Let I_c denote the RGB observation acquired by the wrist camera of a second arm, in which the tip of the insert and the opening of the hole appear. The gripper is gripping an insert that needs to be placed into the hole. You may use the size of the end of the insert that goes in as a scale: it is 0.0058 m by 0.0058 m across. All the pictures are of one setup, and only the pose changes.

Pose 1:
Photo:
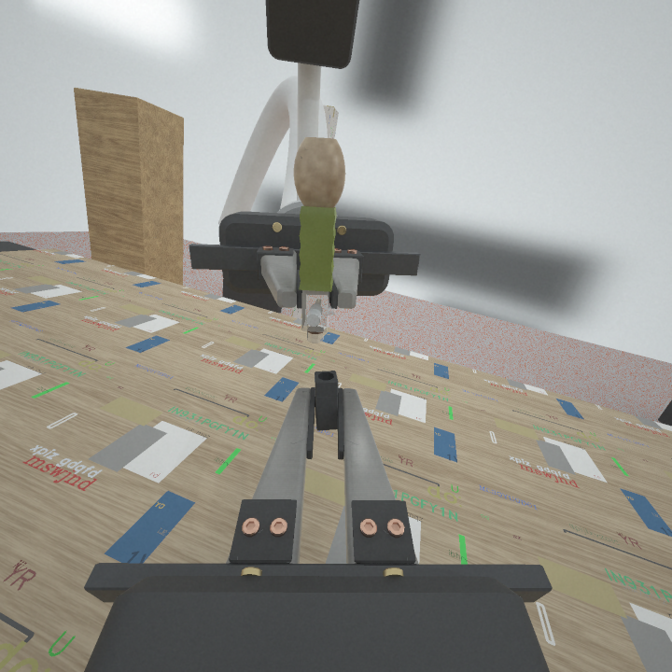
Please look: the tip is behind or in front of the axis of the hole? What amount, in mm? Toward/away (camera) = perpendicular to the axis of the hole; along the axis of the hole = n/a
in front, 6 mm
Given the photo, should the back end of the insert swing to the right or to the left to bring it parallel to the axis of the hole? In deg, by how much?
left, 3 degrees
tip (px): (315, 340)
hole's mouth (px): (326, 376)

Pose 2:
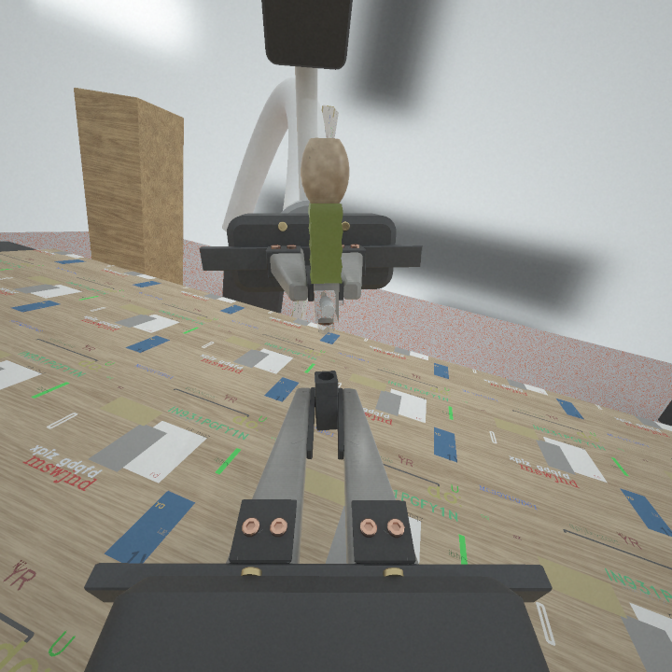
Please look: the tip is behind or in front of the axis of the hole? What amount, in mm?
0 mm
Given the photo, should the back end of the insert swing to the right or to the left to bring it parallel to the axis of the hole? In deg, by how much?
0 degrees
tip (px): (325, 331)
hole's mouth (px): (326, 376)
